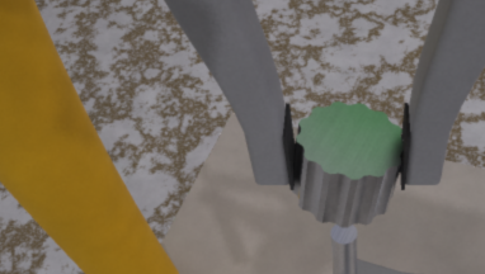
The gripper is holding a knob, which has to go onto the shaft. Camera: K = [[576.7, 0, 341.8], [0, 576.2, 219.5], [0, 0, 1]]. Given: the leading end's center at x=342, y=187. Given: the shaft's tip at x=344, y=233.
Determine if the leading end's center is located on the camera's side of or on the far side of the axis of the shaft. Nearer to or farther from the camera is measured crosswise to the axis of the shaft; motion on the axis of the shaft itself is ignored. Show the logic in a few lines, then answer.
Leading end at x=342, y=187, shaft at x=344, y=233
Gap along the axis ≈ 20.0 mm
Pushed straight on, it lands at x=343, y=237
Its miss has a component of 4.7 px towards the camera
Scale that way ≈ 3.05 px/mm
Offset = 4.7 / 3.05 = 1.5 mm
Answer: camera's side

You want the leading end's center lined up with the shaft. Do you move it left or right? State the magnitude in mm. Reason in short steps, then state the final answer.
Leading end at x=342, y=187, shaft at x=344, y=233
Gap along the axis ≈ 20.0 mm
Pushed straight on, it lands at x=343, y=237
Its miss has a component of 0.5 px left
Scale that way ≈ 3.79 px/mm
Offset = 0.5 / 3.79 = 0.1 mm
Answer: right, 0.1 mm

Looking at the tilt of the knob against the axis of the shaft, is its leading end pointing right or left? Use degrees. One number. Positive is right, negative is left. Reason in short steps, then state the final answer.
Leading end at x=342, y=187
10 mm back along its center line: x=348, y=157
If it were straight, that would be at x=341, y=158
The difference has a component of 6.5 px right
At about 4.5 px/mm, that's 6.5 / 4.5 = 1.4 mm
Its rear end leans asin(1.4 / 10) = 8° that way, so its leading end points left
Answer: -8

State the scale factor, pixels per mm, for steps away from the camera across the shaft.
3.0

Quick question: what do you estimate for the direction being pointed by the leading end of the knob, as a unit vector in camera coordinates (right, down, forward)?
[-0.13, 0.62, 0.77]

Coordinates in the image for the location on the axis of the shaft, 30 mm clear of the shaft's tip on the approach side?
x=342, y=153

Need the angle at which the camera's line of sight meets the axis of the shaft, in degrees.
37 deg

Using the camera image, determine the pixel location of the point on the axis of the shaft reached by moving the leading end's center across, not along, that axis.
x=342, y=182
